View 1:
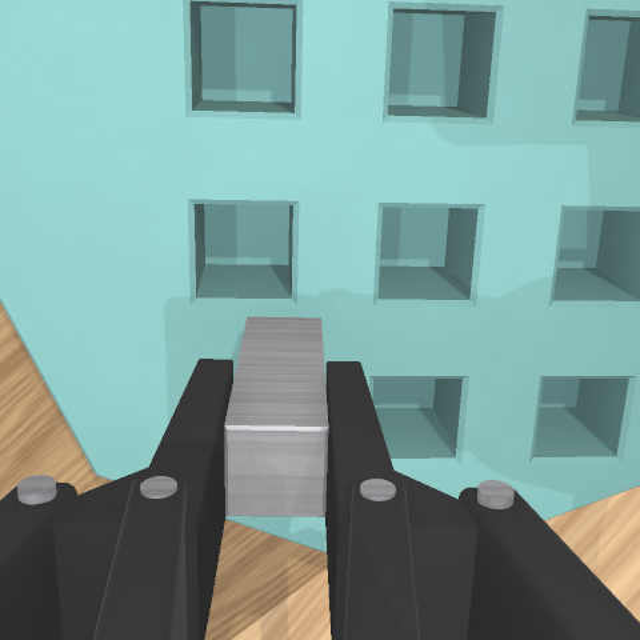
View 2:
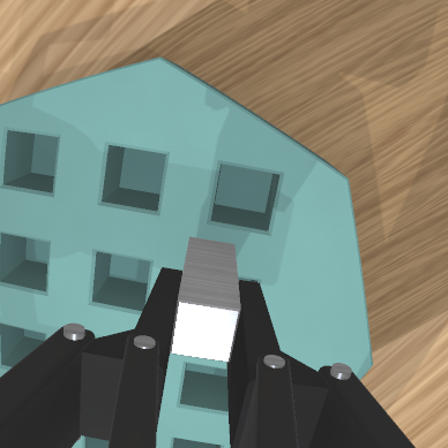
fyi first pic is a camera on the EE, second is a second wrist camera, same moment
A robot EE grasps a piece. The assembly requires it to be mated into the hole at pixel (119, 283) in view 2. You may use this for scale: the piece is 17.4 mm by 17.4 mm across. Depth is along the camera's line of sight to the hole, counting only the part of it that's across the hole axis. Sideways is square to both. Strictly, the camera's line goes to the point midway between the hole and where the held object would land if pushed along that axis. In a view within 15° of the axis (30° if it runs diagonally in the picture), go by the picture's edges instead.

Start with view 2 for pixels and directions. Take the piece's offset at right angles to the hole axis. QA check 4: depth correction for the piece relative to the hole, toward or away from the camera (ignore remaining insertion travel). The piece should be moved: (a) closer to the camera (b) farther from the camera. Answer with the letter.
b
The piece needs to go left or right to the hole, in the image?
Left
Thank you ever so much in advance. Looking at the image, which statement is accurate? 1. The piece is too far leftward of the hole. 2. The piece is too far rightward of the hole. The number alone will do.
2
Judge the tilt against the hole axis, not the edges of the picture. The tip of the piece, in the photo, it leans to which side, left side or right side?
left
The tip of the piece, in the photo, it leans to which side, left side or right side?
left
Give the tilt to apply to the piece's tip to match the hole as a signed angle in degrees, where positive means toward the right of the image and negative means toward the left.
+3°
